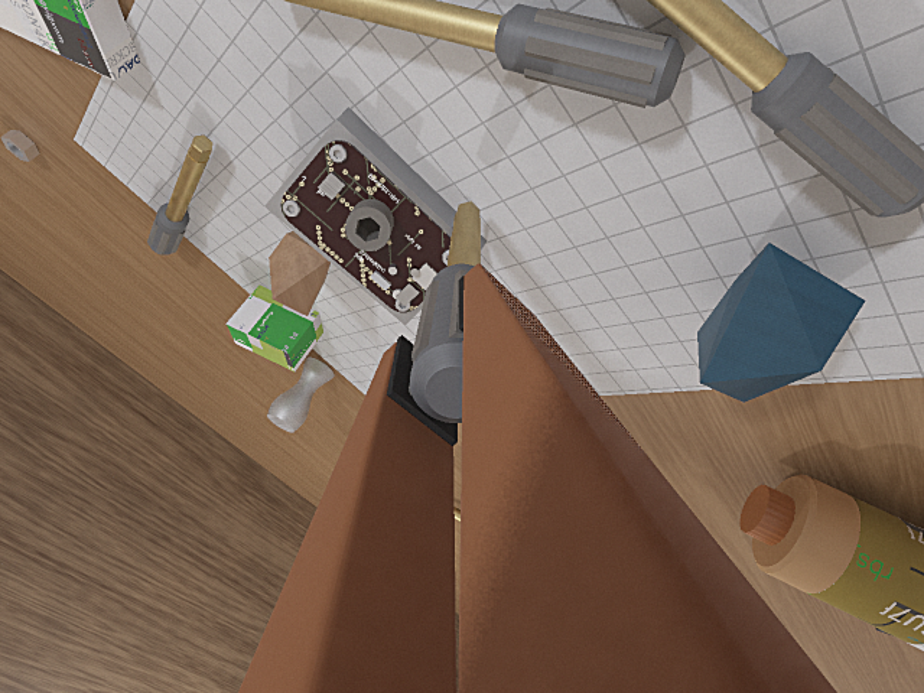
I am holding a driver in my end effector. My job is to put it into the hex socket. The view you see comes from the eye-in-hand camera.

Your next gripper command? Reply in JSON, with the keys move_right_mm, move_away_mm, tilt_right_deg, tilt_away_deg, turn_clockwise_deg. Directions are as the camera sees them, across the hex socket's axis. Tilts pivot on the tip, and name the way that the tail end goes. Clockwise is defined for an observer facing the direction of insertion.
{"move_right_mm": -34.6, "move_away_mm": 15.3, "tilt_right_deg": 2, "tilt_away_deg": 1, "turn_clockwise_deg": 0}
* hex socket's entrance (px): (367, 229)
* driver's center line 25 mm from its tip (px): (466, 231)
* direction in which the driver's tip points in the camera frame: [0.03, -0.44, 0.90]
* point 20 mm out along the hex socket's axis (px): (359, 246)
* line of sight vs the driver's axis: 13°
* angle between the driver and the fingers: 2°
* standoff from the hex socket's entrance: 0 mm
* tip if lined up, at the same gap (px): (367, 229)
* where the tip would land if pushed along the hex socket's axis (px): (467, 212)
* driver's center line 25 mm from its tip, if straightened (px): (468, 233)
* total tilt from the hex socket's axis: 2°
